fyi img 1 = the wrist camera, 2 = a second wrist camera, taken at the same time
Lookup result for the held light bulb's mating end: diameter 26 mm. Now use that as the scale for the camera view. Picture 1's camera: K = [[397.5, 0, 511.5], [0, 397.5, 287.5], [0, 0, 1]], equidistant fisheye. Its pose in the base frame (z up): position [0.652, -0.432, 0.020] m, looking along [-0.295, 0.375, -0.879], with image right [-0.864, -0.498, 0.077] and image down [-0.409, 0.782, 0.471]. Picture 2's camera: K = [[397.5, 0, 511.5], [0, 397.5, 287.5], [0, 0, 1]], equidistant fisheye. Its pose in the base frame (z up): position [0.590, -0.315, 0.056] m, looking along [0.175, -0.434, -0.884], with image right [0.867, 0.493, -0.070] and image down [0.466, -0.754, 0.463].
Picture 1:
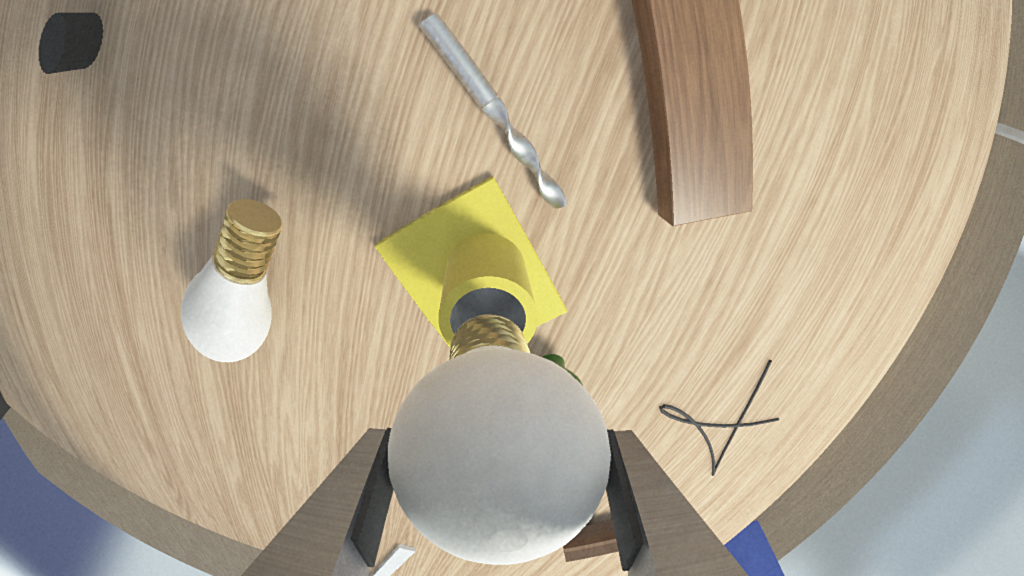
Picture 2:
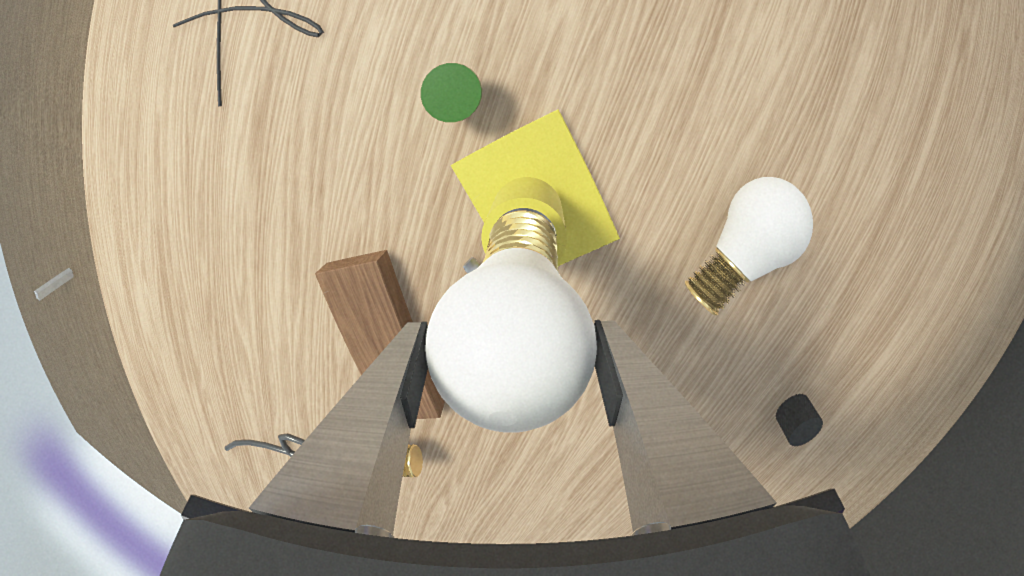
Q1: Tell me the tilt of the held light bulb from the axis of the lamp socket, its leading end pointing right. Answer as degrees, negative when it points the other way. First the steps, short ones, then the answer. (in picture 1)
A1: Leading end at (488, 348)
50 mm back along its center line: (497, 442)
If it were straight, that would be at (495, 472)
The difference has a component of 4.0 px right
At about 4.37 px/mm, that's 4.0 / 4.37 = 0.9 mm
Its rear end leans asin(0.9 / 50) = 1° that way, so its leading end points left
So: -1
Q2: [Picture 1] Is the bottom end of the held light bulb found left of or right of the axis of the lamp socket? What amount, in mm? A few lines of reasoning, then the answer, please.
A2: Leading end at (488, 348), lamp socket at (488, 321)
Gap along the axis ≈ 10.4 mm
Pushed straight in, it lands at (487, 331)
Its miss has a component of 0.8 px left
Scale that way ≈ 2.84 px/mm
Offset = 0.8 / 2.84 = 0.3 mm
So: Left, 0.3 mm
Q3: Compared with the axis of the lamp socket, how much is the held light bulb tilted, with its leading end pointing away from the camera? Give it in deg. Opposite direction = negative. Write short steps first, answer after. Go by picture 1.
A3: If it were straight, the held light bulb would be seen about 37° from end-on
It's seen about 25° from end-on
Its rear end leans 37 - 25 = 12° closer to the camera, so its leading end points farther from the camera
So: 12
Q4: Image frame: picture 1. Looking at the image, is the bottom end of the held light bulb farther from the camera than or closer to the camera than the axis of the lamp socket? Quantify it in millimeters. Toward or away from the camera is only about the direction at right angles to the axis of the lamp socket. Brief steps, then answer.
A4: Picture 1: leading end at (488, 348), lamp socket at (488, 321)
Picture 2: leading end at (523, 238), lamp socket at (523, 239)
Let g be the gap along the axis, d the offset away from picture 1's camera, and s the offset to the right in picture 1
s ≈ -0.3 mm
In picture 1 it looks 9.2 mm out along the axis: 0.54 g + 0.84 d = 9.2
In picture 2 it looks -0.3 mm out along the axis: 0.35 g - 0.93 d + 0.11 s = -0.3
Solving: g = 10.5 mm, d = 4.2 mm
So: Farther, 4.2 mm
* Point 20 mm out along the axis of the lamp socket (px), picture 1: (489, 356)
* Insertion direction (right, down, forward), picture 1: [-0.08, -0.47, 0.88]
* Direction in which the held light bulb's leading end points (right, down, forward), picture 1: [-0.09, -0.28, 0.96]
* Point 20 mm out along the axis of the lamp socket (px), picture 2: (521, 258)
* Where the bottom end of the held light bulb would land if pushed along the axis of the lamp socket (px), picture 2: (524, 229)
